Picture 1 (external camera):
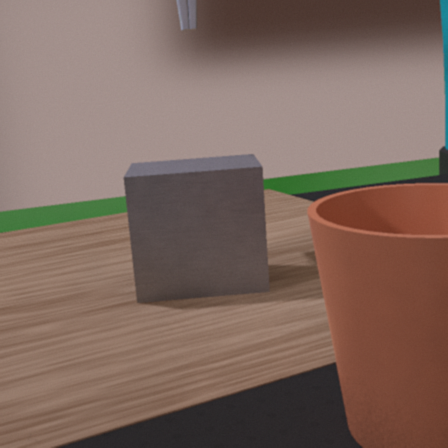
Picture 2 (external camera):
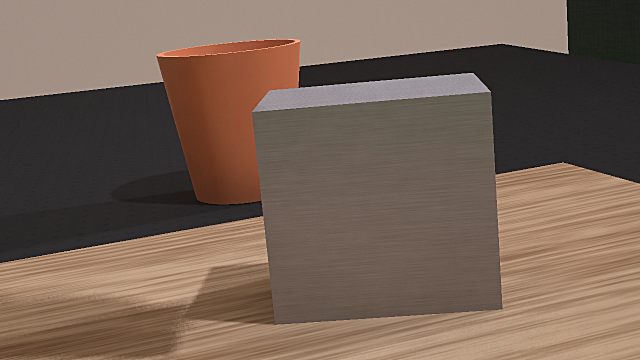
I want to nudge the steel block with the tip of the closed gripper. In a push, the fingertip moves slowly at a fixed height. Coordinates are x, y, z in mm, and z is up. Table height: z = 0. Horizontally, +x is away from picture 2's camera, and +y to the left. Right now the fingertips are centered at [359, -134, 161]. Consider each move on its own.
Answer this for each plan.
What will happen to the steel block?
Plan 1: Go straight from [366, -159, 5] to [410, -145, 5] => It slides along with almost no turn.
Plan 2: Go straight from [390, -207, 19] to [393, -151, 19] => It slides, and turns clockwise by about 30° (seen from above).
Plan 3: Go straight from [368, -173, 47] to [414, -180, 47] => It slides, and turns counterclockwise by about 30° (seen from above).
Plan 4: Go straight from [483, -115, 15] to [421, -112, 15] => It slides, and turns counterclockwise by about 35° (seen from above).
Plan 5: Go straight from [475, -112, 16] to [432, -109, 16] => It slides, and turns counterclockwise by about 25° (seen from above).
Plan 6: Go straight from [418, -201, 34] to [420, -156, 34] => It slides along with almost no turn.
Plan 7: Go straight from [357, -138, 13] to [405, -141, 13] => It slides along with almost no turn.
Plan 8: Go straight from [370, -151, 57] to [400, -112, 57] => It slides, and turns clockwise by about 20° (seen from above).
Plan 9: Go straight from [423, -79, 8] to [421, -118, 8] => It slides along with almost no turn.
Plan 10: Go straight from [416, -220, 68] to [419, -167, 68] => It slides along with almost no turn.
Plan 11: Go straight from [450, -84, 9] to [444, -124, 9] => It slides, and turns clockwise by about 20° (seen from above).
